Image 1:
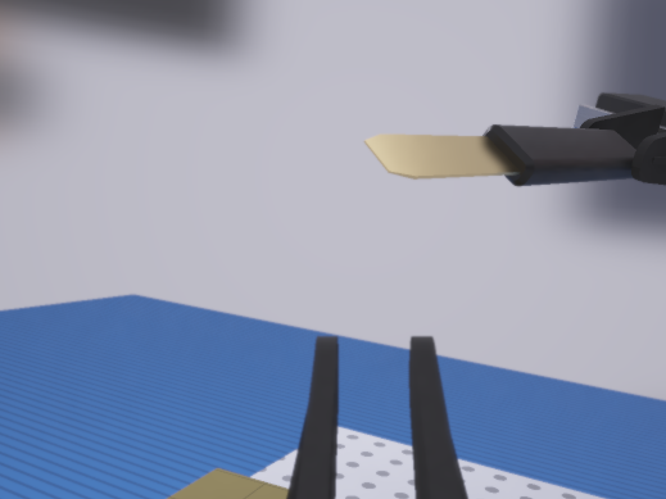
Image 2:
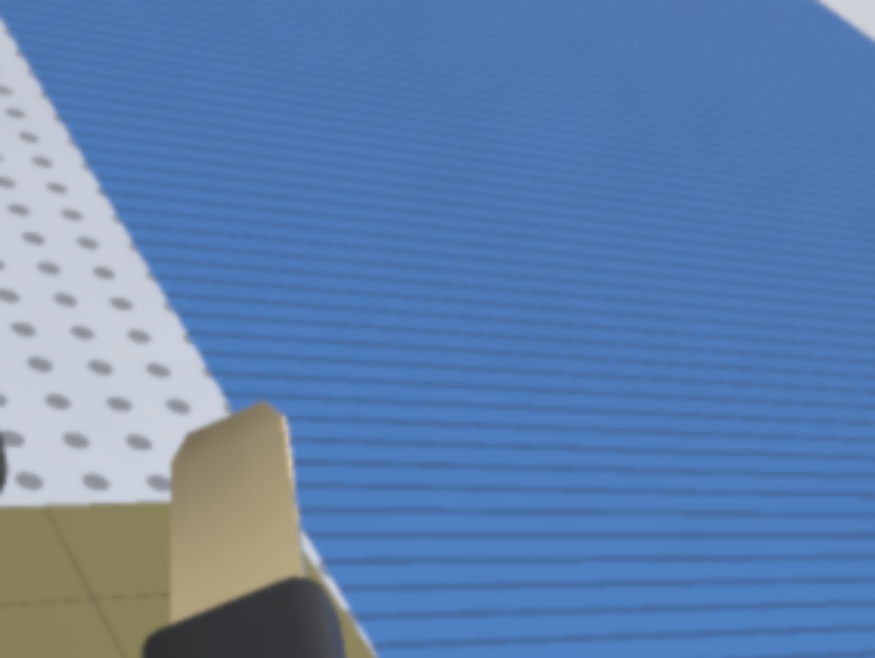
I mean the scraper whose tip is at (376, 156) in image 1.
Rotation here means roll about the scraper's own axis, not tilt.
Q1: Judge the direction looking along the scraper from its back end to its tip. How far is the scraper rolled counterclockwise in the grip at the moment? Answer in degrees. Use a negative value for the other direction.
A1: 24.2
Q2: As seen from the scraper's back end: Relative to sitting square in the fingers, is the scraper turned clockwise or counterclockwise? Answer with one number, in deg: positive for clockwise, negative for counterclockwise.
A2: -24.2
